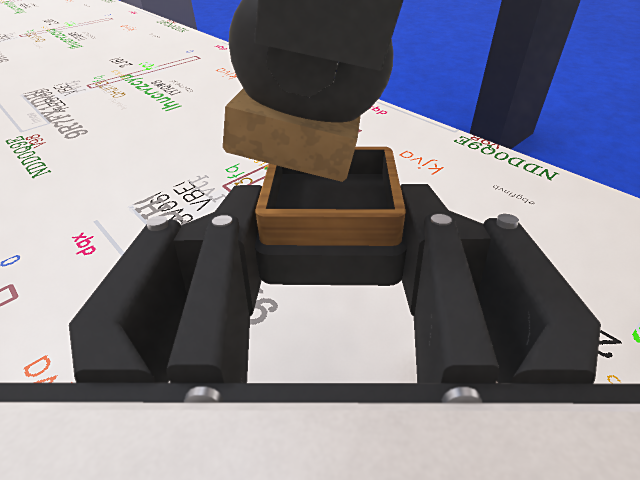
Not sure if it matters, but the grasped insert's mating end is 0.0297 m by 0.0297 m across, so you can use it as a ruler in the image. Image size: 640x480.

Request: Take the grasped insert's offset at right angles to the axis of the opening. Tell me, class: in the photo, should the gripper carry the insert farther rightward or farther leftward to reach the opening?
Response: It should carry it farther rightward.

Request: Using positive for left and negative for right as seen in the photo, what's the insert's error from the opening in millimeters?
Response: +9.4 mm

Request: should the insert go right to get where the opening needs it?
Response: yes

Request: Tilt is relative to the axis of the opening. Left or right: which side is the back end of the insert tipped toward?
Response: Right

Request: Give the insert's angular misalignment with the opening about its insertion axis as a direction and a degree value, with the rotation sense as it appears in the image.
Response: clockwise 5 deg

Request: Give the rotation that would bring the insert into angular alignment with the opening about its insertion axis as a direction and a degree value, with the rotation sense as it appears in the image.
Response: anticlockwise 5 deg

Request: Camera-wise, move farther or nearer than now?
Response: Nearer
